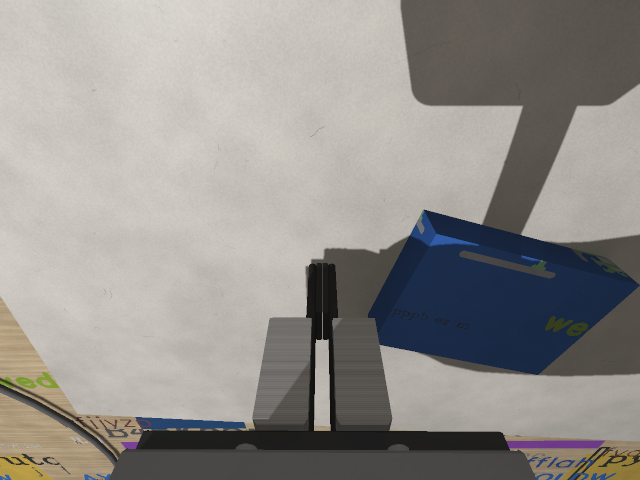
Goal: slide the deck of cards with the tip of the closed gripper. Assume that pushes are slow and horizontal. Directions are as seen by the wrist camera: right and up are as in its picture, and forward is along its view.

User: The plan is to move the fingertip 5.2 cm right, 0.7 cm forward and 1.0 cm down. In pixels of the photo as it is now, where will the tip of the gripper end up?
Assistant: (437, 298)

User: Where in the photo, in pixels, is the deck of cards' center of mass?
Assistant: (487, 301)

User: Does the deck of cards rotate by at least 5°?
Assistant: No

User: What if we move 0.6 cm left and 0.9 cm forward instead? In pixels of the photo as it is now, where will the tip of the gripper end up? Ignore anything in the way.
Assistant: (308, 274)

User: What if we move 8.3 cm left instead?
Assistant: (127, 277)

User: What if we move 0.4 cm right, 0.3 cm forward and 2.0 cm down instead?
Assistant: (332, 322)
